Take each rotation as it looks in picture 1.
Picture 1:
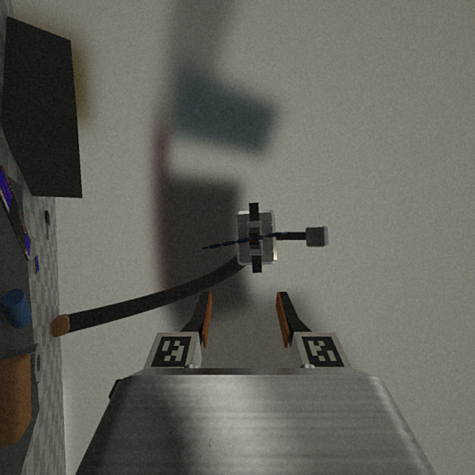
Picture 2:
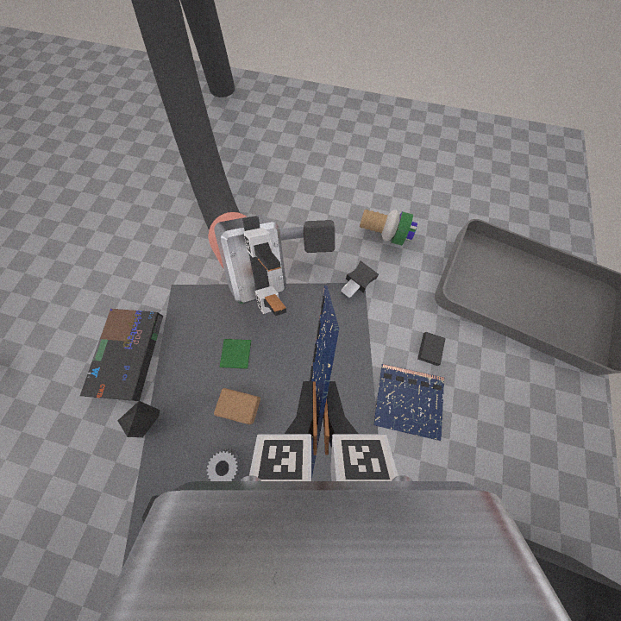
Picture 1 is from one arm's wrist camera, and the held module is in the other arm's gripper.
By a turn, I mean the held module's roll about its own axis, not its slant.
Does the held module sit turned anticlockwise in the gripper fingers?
yes
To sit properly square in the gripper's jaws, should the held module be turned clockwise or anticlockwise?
clockwise
